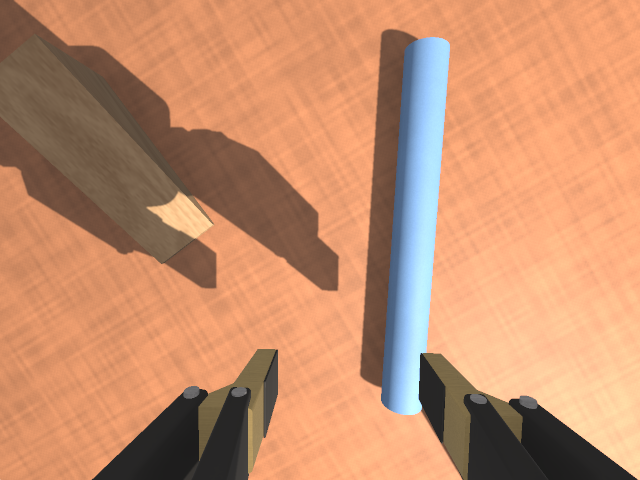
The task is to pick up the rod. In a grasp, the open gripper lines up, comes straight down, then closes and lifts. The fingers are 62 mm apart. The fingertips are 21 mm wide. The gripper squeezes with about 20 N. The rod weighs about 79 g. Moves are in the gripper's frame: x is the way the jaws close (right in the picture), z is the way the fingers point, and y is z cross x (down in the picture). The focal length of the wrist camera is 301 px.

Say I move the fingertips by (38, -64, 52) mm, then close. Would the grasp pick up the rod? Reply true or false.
true
